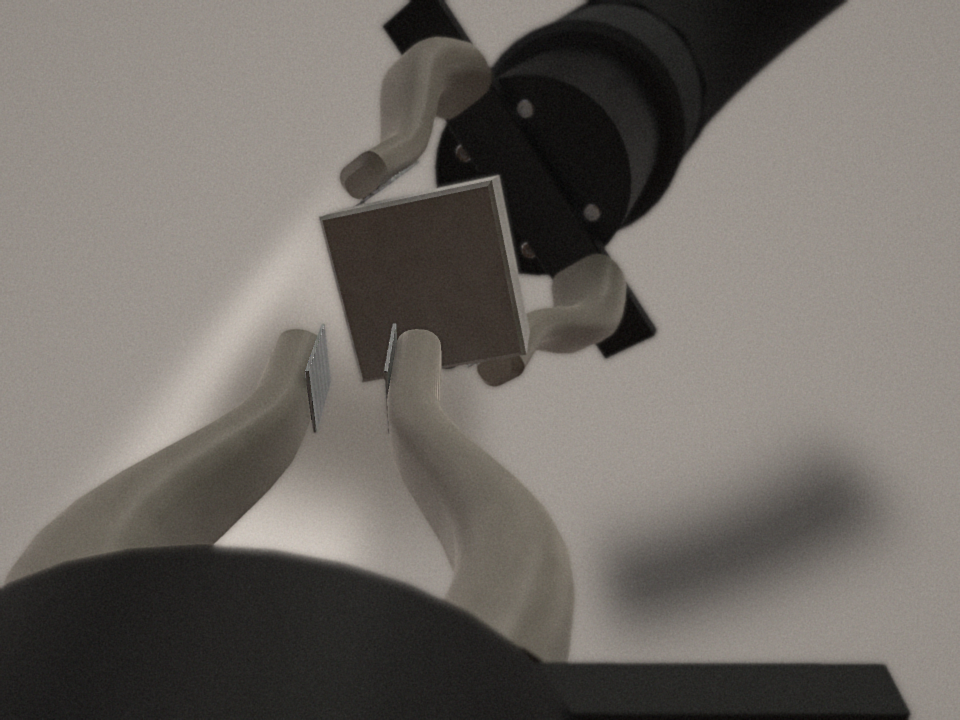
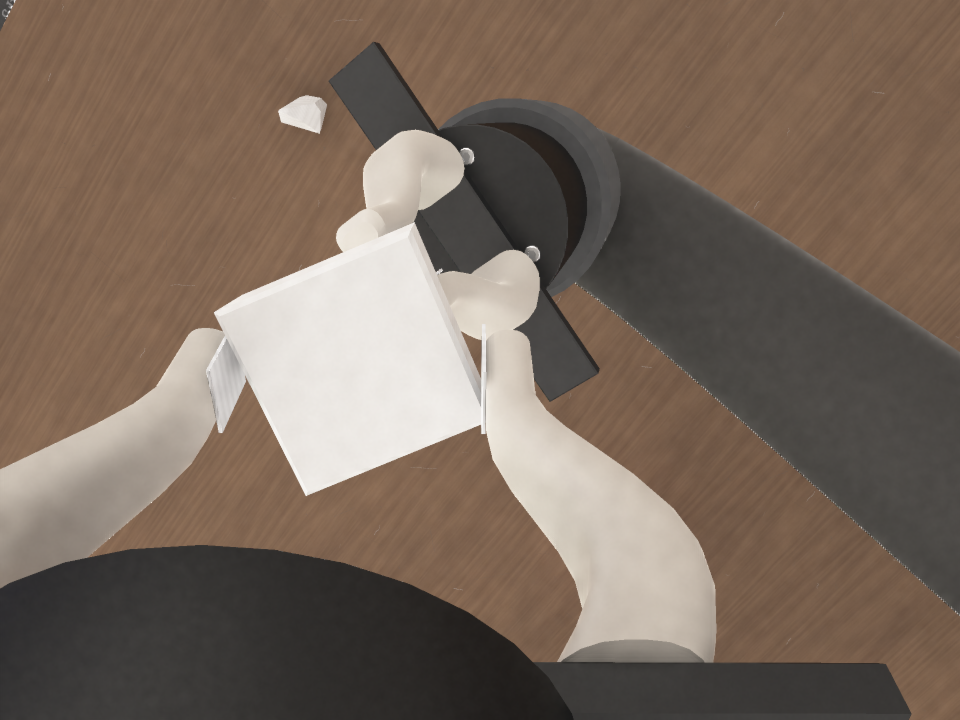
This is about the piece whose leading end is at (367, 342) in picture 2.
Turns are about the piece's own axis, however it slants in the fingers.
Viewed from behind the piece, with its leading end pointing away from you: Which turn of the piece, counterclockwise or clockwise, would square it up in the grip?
Clockwise
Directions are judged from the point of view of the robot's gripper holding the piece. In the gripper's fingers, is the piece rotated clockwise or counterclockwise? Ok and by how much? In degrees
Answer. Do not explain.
23 degrees counterclockwise
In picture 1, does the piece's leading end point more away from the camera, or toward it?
Toward
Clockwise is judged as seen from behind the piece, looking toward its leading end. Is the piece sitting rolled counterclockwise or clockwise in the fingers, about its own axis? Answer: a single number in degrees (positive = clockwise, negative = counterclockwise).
-23
